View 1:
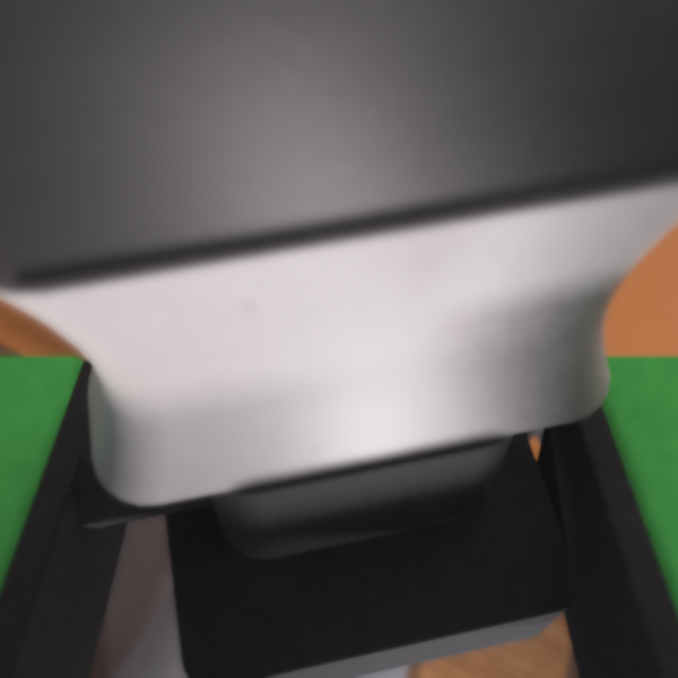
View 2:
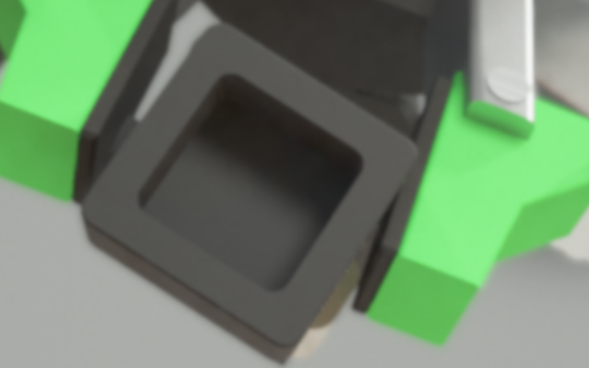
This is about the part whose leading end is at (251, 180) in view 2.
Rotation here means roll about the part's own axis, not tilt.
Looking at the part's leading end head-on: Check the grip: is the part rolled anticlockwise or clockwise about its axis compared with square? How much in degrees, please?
12° clockwise
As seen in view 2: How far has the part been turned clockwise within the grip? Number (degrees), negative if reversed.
12
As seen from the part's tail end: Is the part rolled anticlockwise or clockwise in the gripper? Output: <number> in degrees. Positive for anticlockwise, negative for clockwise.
12
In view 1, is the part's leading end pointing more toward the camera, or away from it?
Away
